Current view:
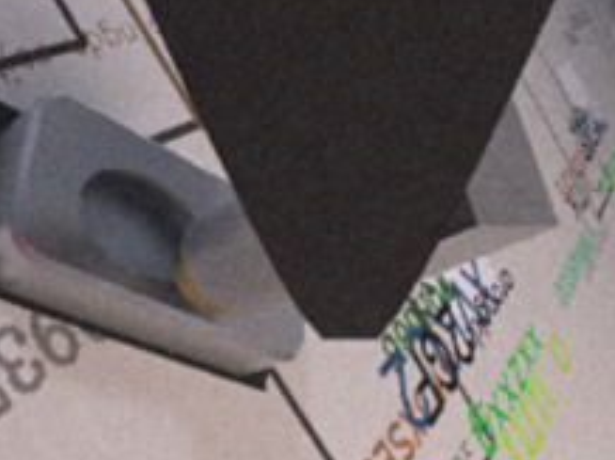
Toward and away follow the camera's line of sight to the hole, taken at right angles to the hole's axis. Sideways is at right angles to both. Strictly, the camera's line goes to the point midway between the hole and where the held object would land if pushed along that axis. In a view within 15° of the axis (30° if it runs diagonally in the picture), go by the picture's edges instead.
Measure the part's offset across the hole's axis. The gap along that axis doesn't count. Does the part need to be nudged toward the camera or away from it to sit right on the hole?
Toward it
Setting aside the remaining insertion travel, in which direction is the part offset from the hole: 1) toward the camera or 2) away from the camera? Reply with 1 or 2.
2
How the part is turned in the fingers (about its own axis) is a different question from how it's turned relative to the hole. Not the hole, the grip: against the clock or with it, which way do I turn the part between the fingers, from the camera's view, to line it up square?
with
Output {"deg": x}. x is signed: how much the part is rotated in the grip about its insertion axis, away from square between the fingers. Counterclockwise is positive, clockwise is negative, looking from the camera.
{"deg": 24}
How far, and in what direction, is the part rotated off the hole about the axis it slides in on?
24 degrees counterclockwise
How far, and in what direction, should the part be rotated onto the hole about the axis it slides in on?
24 degrees clockwise
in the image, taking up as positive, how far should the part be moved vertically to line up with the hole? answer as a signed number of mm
+17.3 mm
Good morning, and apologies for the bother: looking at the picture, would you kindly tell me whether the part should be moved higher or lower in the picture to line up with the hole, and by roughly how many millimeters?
Higher, by 17.3 mm
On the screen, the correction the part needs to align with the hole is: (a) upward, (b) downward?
(a) upward
